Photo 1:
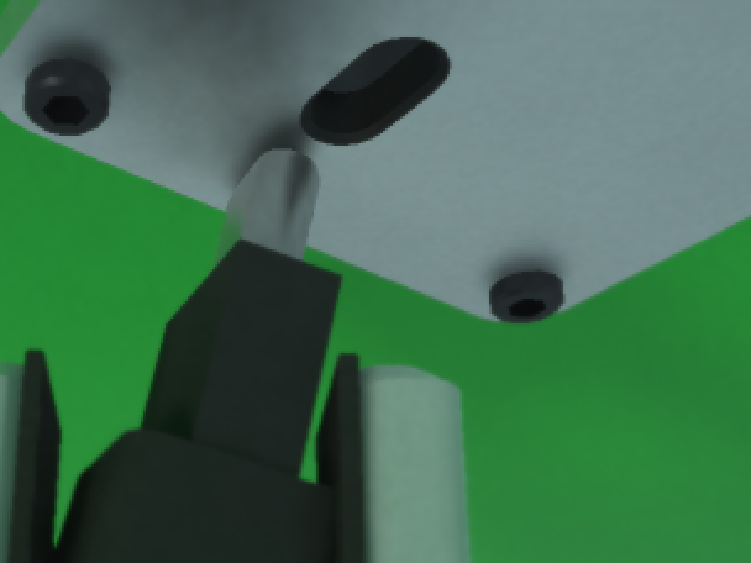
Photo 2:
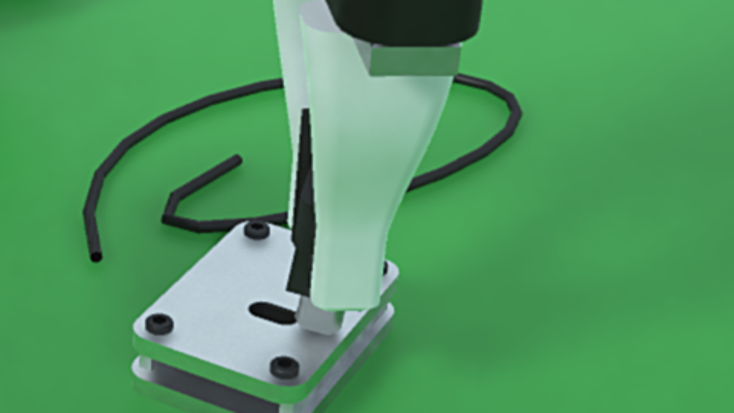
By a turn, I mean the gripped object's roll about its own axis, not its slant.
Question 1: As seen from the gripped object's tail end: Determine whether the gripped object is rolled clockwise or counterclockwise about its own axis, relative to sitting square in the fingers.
Clockwise
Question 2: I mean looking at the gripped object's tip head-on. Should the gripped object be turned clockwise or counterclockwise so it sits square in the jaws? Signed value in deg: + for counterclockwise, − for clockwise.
-19
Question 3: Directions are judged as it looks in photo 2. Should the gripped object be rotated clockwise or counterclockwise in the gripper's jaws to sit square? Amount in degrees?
Counterclockwise, 19°
